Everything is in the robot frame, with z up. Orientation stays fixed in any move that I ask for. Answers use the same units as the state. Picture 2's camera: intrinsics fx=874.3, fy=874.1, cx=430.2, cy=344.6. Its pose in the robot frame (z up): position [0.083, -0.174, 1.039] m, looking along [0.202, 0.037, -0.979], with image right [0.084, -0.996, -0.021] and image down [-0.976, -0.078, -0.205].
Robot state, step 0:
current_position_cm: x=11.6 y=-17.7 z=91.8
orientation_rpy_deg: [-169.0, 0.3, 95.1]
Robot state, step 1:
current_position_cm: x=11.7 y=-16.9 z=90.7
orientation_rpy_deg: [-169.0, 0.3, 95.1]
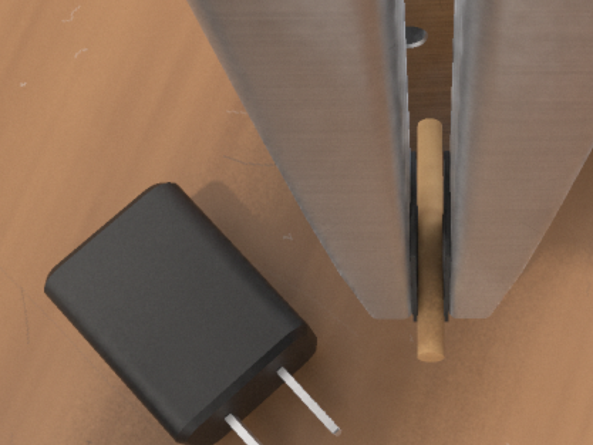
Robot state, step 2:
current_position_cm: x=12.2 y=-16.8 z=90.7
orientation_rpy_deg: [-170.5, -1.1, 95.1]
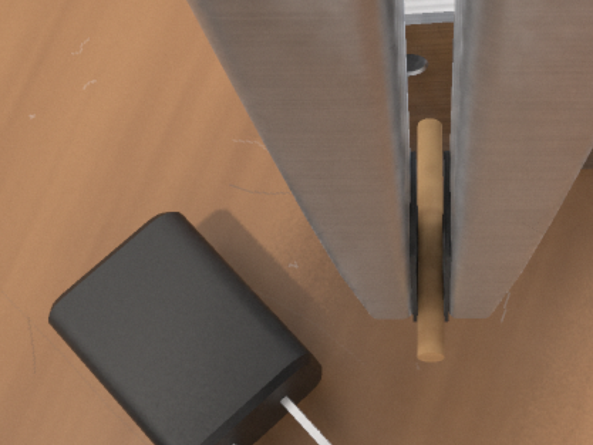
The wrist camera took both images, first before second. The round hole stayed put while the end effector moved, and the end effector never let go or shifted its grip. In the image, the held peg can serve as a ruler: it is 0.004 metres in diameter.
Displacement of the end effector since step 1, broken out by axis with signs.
x=0.5 y=0.1 z=0.0
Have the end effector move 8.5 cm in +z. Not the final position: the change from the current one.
x=0.0 y=0.0 z=8.5
